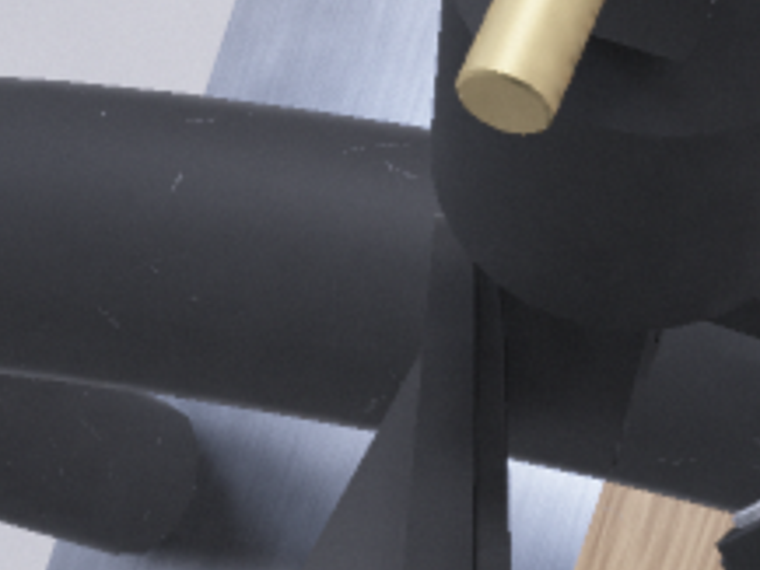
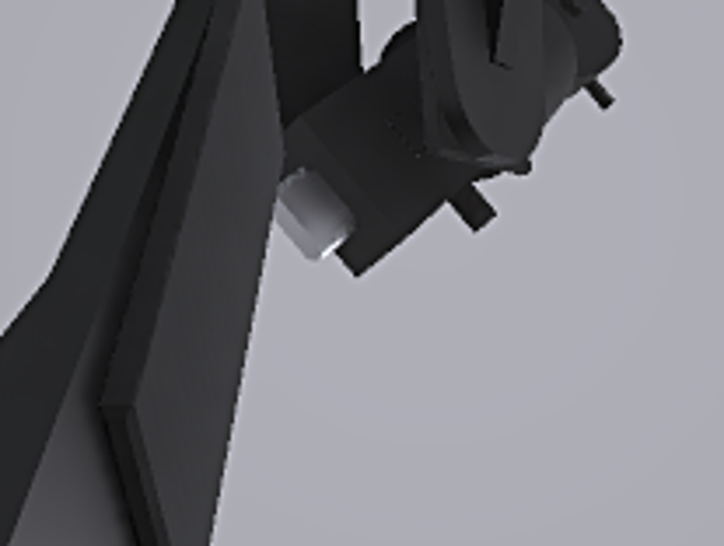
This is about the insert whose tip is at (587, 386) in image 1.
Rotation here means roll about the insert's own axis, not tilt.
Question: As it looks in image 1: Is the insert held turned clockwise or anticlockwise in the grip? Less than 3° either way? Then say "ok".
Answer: Clockwise
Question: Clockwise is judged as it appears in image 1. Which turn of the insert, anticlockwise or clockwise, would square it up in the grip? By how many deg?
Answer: Anticlockwise, 22°
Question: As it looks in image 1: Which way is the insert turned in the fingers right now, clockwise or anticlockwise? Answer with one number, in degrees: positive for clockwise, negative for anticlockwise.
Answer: 22
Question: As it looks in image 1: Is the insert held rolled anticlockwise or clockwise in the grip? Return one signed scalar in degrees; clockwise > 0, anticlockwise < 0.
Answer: 22
